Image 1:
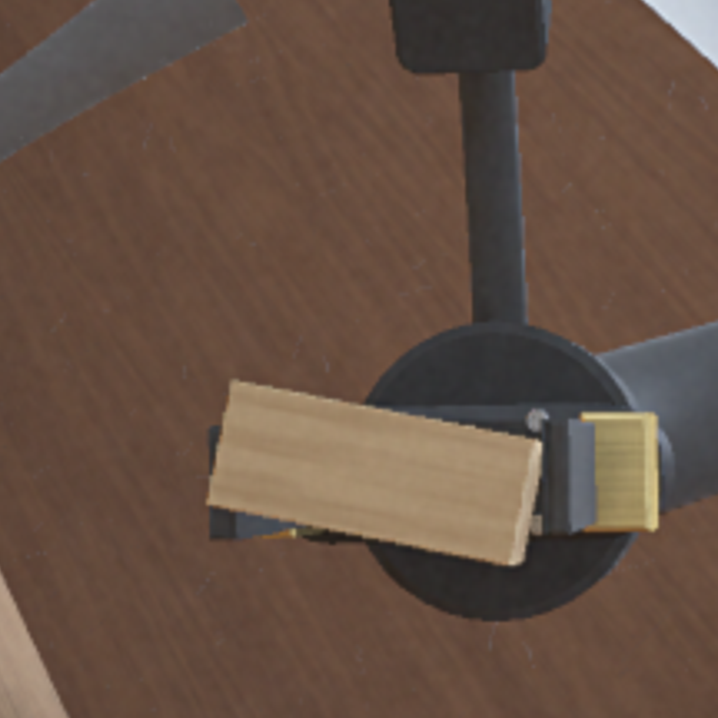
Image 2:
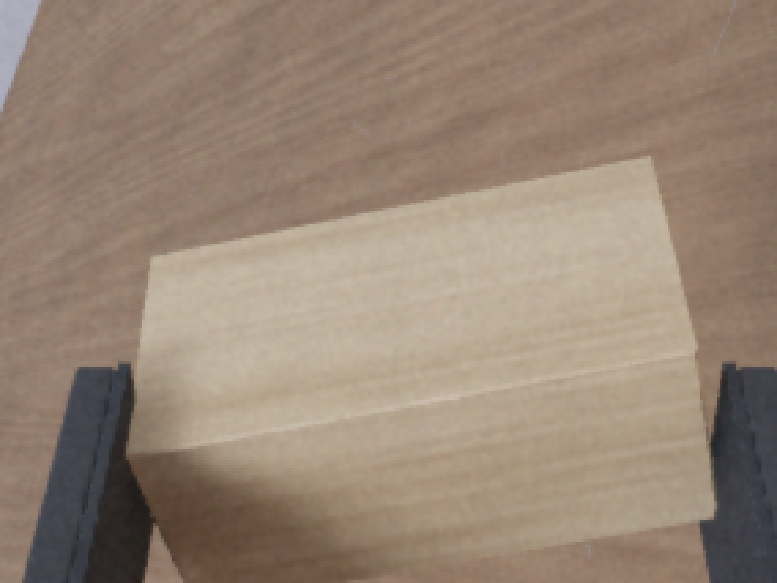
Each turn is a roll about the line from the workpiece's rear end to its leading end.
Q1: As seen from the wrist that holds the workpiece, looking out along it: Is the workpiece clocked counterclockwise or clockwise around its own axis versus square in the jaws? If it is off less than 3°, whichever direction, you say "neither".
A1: Counterclockwise

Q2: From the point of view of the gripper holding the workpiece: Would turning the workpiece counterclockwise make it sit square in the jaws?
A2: No

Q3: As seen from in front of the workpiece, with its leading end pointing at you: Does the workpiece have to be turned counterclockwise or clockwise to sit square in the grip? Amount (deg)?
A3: 12° counterclockwise

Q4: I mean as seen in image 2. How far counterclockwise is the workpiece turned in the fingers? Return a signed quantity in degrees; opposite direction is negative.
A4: 12
